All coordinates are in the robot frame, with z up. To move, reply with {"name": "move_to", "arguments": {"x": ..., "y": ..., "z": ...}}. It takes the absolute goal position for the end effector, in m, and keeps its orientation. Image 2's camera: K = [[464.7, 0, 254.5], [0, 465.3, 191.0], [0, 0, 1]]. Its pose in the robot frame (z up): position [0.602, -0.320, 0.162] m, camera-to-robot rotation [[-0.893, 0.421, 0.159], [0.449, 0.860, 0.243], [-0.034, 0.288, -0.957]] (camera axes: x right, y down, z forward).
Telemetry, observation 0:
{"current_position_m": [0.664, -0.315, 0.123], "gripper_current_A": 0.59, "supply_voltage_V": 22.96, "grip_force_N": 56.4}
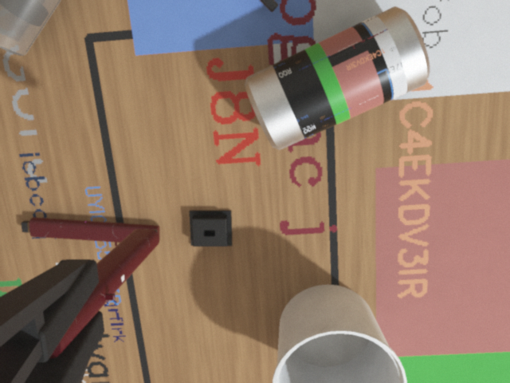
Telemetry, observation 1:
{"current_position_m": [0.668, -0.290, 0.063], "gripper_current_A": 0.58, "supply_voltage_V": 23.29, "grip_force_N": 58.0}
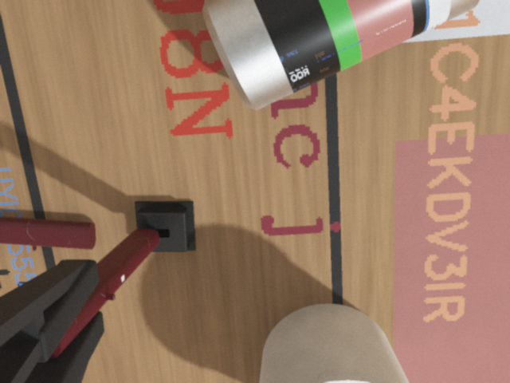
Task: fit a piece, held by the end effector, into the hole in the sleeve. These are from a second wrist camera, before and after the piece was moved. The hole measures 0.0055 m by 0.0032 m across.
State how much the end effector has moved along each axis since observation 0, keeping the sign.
[0.004, 0.025, -0.060]
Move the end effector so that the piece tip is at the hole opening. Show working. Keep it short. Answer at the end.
Now at [0.668, -0.290, 0.063]
Move by [-0.003, 0.002, 0.000]
x: 0.668 - 0.003 = 0.665
y: -0.290 + 0.002 = -0.288
z: 0.063 + 0.000 = 0.063
So: {"name": "move_to", "arguments": {"x": 0.665, "y": -0.288, "z": 0.063}}
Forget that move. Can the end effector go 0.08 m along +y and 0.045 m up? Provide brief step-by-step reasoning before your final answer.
Now at [0.668, -0.290, 0.063]
Move by [0.000, 0.080, 0.045]
x: 0.668 + 0.000 = 0.668
y: -0.290 + 0.080 = -0.210
z: 0.063 + 0.045 = 0.108
So: {"name": "move_to", "arguments": {"x": 0.668, "y": -0.210, "z": 0.108}}
